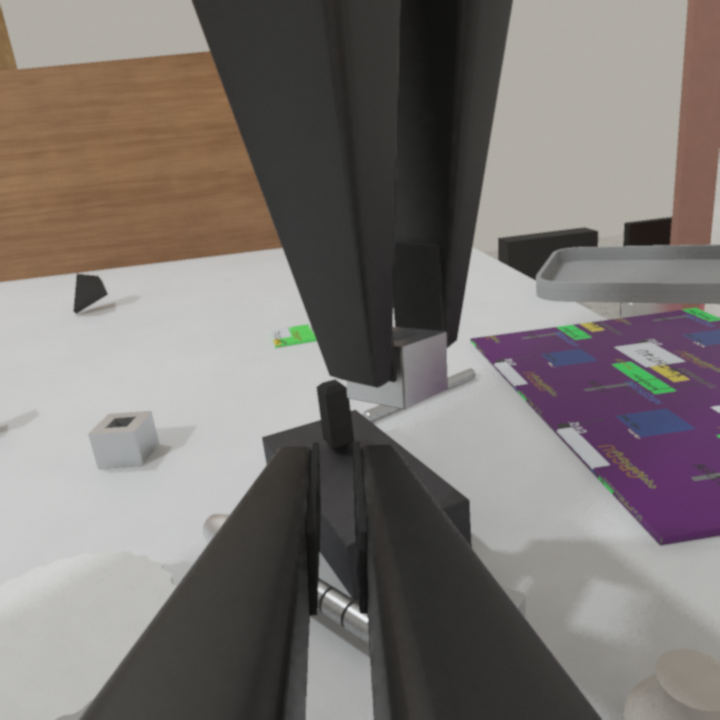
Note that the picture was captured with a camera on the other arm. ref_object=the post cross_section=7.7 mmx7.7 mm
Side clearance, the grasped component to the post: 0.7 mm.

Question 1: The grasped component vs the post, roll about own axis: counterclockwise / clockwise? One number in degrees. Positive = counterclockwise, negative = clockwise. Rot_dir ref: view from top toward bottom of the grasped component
24

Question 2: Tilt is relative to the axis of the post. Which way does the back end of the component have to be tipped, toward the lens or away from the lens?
Toward the lens

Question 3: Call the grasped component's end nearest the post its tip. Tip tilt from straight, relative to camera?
6° toward the camera.

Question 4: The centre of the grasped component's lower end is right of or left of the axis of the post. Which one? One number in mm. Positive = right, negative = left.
17.9

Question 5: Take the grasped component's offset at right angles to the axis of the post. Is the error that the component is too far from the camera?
No

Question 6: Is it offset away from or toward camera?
Toward

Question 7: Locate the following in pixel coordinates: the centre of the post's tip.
(331, 382)

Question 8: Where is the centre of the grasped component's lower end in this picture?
(398, 394)

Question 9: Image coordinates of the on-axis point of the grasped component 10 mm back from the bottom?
(395, 355)

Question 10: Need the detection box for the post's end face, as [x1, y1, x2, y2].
[322, 378, 340, 386]

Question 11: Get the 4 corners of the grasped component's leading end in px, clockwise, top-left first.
(345, 398), (391, 380), (449, 389), (405, 410)

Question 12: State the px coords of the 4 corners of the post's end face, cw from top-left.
(322, 382), (335, 378), (340, 383), (327, 386)

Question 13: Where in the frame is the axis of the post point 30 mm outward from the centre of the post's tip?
(319, 288)

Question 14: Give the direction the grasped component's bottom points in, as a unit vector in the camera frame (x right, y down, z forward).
[0.06, 0.97, 0.24]

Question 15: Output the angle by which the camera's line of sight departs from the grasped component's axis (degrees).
73°

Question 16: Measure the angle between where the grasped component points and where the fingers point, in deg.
7°

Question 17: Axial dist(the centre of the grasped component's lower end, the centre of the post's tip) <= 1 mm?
no

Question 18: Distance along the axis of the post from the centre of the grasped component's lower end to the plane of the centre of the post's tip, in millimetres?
9.6 mm

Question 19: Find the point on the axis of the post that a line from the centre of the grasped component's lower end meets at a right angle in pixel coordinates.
(327, 353)

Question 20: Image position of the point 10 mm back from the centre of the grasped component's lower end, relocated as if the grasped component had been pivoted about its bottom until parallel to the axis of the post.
(394, 356)

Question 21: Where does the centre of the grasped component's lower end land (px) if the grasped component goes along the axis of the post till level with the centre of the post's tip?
(401, 428)
